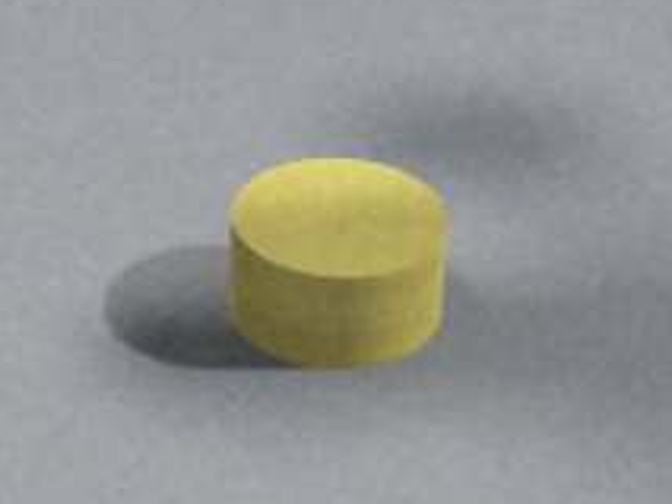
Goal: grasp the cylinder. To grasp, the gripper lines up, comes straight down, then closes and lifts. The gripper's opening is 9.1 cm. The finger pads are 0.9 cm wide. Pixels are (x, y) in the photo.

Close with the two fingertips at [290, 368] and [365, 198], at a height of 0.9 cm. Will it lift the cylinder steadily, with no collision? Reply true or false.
true
